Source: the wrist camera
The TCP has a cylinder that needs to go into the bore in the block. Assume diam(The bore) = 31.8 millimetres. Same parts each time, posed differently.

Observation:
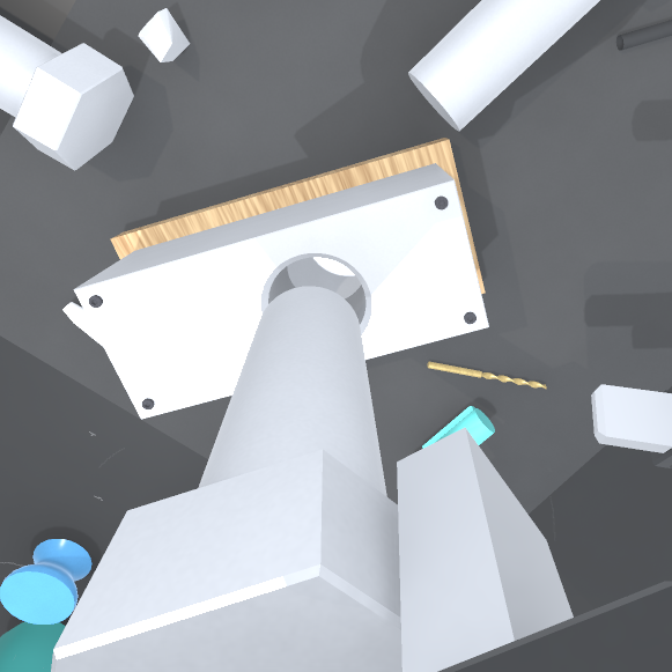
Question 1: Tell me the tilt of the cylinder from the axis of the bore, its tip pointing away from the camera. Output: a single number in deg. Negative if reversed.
4

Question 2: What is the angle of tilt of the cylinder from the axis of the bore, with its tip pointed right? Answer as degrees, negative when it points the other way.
-3

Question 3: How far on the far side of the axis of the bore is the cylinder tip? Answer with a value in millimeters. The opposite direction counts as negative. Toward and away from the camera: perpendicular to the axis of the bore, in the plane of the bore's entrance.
-3.7

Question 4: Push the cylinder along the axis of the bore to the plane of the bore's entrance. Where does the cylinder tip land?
(319, 295)

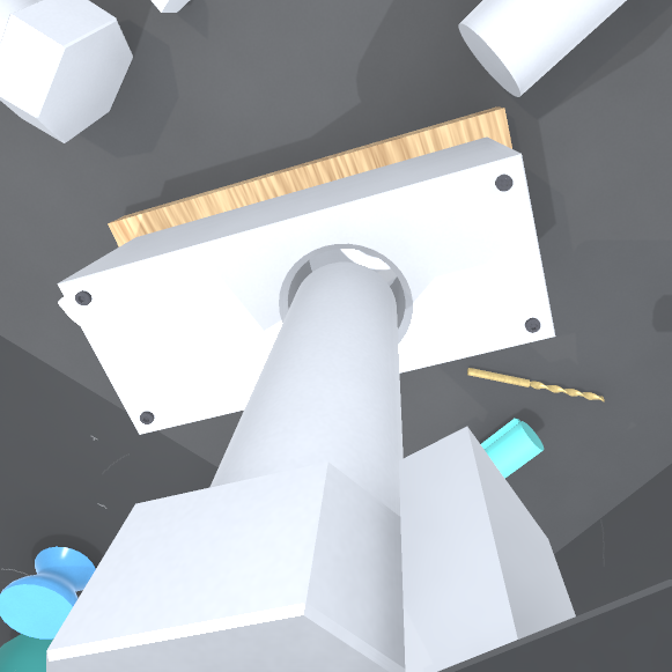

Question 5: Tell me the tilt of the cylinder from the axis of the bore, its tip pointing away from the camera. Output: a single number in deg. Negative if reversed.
0

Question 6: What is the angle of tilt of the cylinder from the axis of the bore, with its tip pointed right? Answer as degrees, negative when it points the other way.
0

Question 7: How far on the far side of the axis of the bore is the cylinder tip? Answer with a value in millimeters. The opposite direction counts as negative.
0.0

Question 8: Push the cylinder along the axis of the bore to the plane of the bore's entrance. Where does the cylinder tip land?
(345, 307)

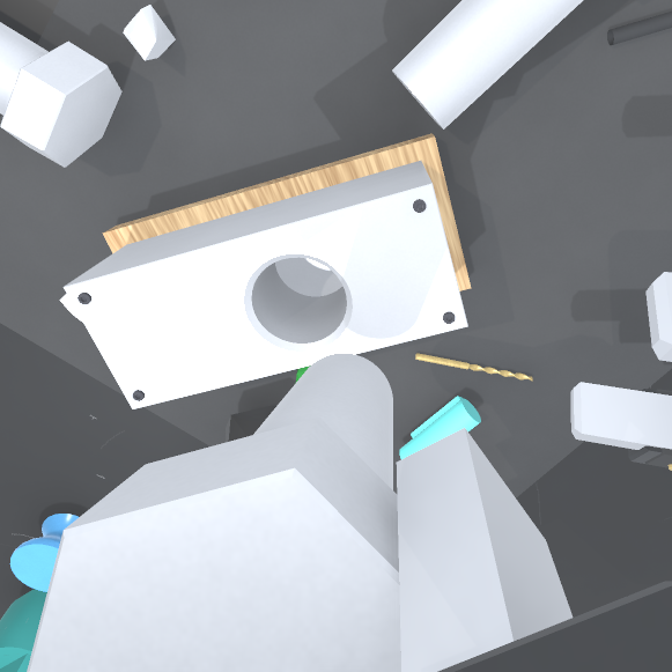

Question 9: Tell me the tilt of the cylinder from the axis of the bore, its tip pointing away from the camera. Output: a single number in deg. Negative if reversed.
21

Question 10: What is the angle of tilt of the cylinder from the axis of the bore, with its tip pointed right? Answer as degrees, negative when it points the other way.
7

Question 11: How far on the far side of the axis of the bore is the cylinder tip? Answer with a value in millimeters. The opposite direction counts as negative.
8.6

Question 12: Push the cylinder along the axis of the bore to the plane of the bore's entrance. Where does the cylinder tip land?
(350, 339)

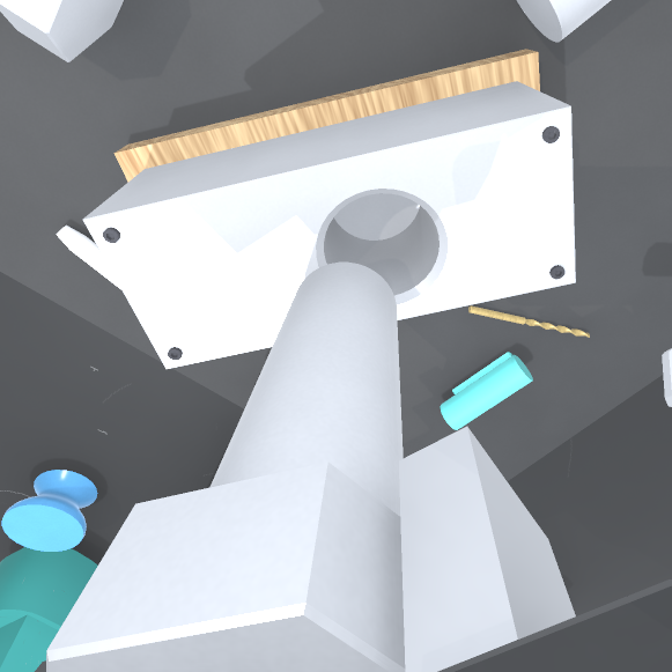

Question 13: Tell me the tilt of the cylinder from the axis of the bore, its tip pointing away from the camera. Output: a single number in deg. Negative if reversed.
9

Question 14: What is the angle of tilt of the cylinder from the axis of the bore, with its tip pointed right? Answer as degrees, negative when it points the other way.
4

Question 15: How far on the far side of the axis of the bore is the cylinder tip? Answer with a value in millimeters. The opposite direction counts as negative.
11.6

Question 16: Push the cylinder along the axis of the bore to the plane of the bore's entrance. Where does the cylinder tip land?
(345, 290)

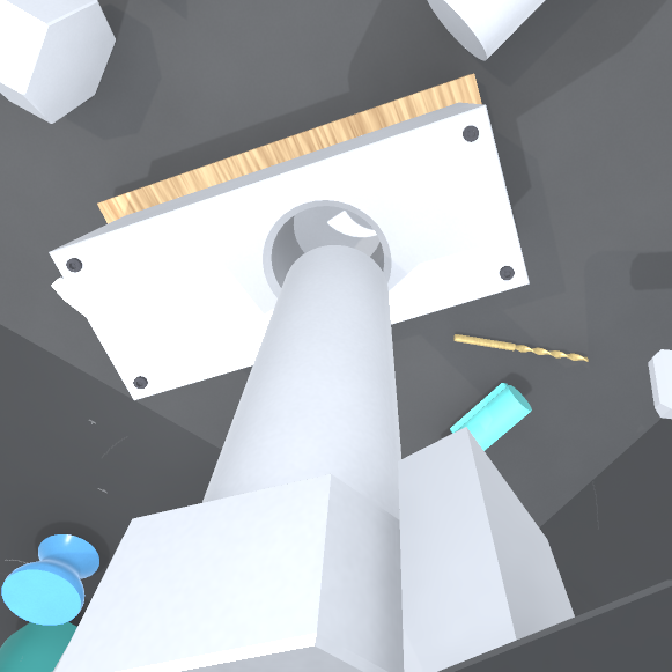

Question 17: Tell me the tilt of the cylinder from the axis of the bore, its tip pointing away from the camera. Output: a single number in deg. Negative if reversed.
-4

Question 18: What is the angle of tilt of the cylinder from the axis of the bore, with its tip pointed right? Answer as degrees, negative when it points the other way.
-2

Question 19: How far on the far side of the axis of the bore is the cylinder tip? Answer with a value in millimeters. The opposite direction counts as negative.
3.4

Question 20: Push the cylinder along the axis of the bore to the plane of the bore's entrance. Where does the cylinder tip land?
(339, 278)

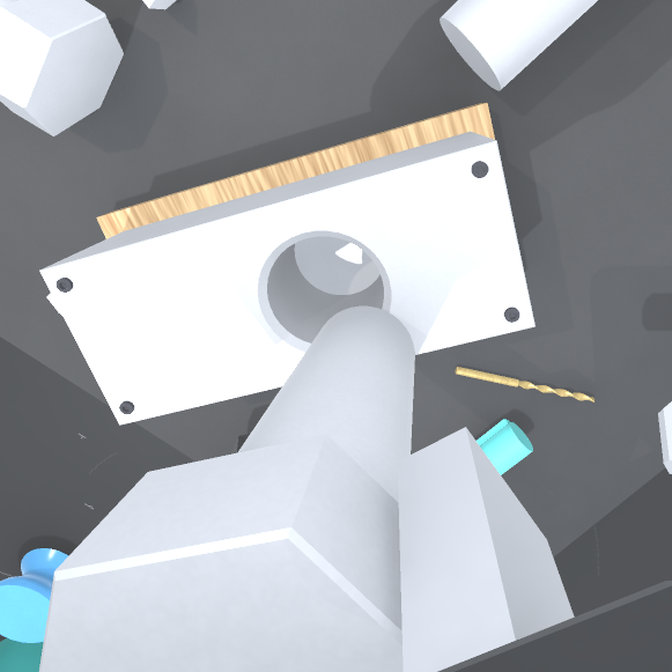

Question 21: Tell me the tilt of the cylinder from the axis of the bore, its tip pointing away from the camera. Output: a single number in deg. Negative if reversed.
7

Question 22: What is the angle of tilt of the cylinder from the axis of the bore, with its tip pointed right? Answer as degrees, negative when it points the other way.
5

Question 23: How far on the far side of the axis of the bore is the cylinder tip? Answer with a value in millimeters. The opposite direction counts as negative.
12.9

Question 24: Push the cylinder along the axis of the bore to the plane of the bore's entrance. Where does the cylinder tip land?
(365, 349)

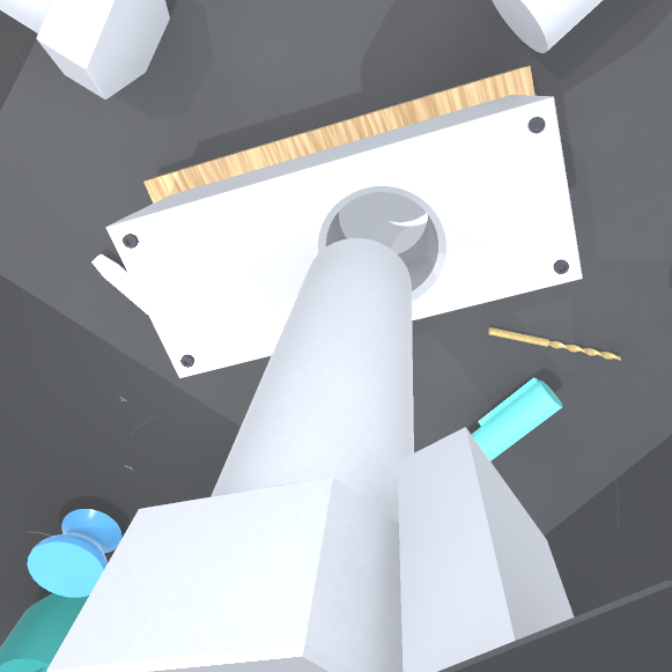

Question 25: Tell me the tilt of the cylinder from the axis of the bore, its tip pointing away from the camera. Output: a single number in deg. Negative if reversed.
-5

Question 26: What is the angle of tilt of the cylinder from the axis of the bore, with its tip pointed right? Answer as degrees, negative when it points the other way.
2

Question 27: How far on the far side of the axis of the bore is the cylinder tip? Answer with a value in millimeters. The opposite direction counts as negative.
6.3

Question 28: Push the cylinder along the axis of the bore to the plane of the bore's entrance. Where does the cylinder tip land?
(361, 269)

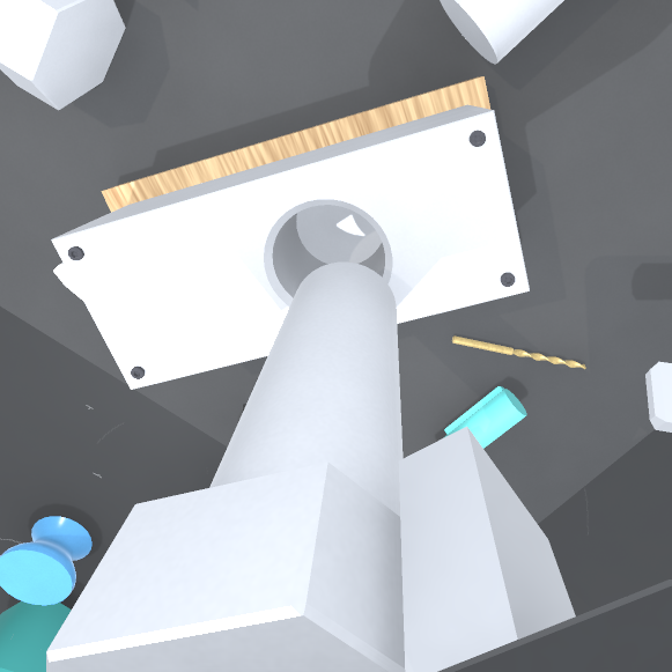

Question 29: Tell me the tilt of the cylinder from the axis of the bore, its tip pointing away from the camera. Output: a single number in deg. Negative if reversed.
0

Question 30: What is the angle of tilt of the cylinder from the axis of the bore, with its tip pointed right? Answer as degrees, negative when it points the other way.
0

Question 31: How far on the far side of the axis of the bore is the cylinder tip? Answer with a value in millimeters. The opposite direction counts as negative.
7.8

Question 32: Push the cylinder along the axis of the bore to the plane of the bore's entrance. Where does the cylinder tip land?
(348, 294)
